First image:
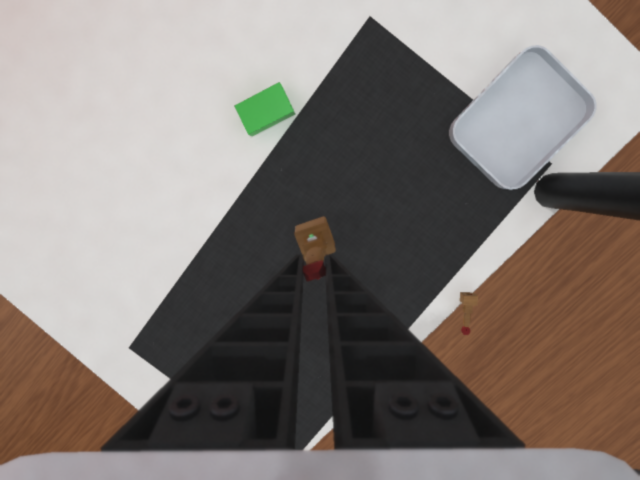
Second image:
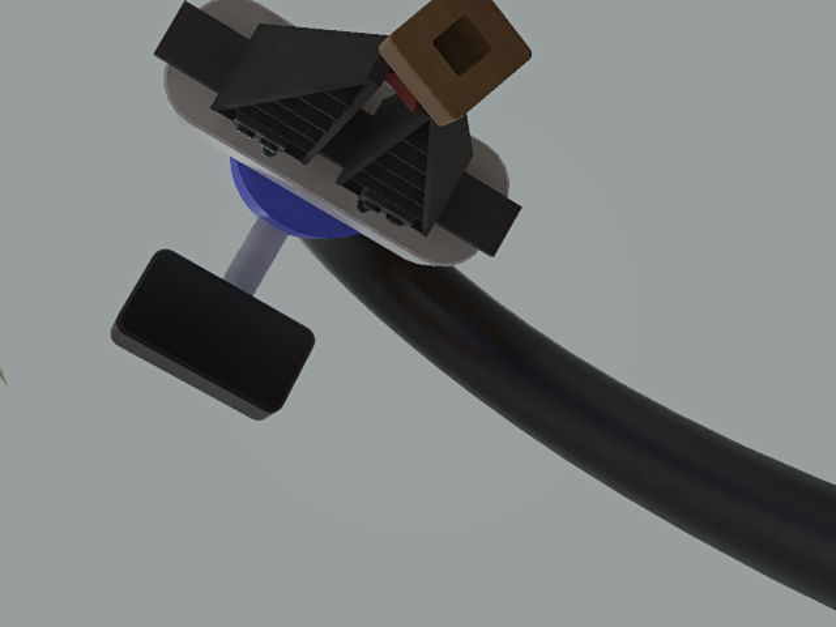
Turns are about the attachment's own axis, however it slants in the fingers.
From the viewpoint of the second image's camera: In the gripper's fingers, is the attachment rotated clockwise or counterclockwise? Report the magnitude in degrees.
Clockwise, 20°
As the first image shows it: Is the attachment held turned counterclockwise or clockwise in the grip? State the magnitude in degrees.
Counterclockwise, 20°
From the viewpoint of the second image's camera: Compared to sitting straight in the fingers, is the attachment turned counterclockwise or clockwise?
Clockwise
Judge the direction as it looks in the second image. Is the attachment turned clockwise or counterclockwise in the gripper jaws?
Clockwise
